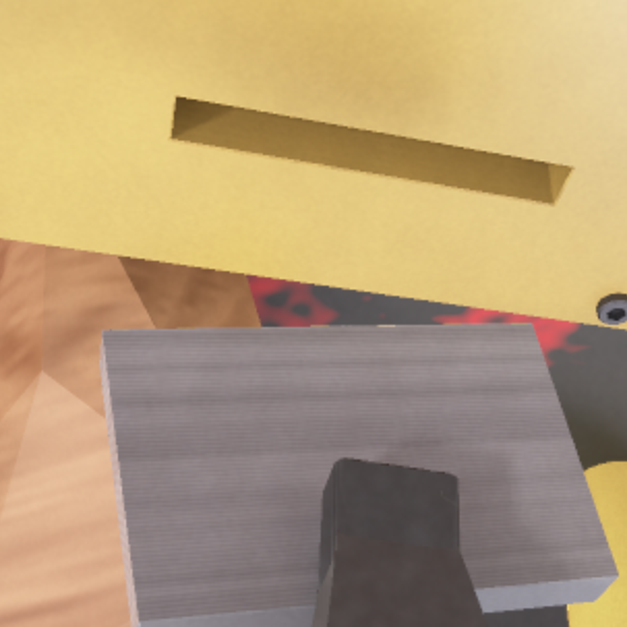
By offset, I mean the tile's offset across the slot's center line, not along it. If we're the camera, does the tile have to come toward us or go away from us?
toward us

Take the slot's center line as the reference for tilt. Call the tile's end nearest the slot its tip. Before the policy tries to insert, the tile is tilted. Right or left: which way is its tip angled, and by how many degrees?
Left, 11 degrees

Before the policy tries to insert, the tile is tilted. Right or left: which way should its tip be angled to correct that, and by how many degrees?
Right, 11 degrees

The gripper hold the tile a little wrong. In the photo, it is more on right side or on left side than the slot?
Left side

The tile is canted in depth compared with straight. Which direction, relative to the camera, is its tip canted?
Toward the camera
